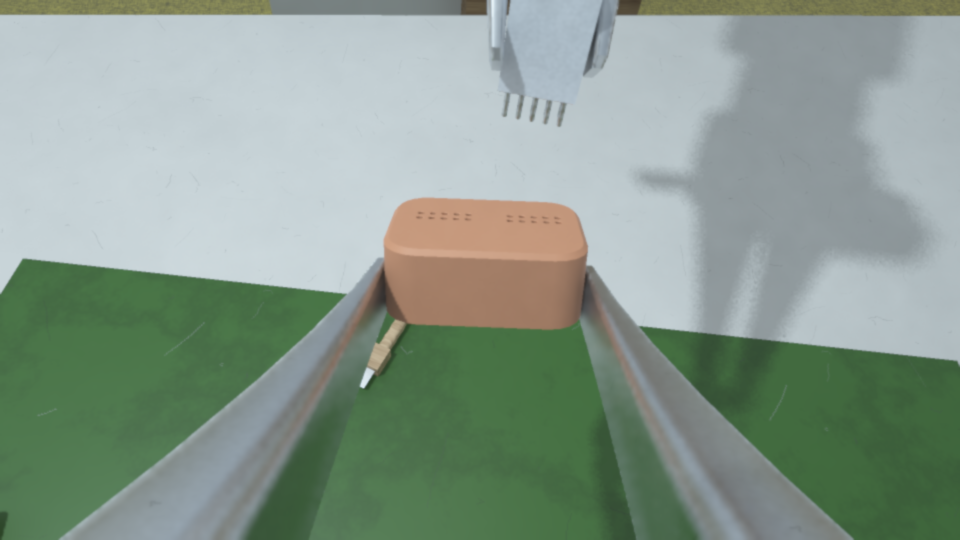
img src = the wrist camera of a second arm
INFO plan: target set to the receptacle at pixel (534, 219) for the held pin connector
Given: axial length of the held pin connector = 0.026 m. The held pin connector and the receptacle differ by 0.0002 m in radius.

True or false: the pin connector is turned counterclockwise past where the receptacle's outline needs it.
False

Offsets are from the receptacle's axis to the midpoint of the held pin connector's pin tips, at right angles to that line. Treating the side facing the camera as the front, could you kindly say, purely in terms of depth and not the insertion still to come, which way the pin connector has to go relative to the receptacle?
Toward the back

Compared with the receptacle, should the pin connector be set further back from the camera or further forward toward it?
Further back

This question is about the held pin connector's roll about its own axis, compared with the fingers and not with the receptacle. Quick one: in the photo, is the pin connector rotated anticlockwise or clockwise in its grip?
It's rotated clockwise in its grip.

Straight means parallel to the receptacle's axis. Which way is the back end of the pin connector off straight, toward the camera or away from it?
Toward the camera, by 23°.

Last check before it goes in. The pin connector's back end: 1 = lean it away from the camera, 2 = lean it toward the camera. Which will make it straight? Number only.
1

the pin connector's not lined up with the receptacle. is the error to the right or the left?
to the left

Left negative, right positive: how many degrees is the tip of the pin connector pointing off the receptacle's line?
-7°
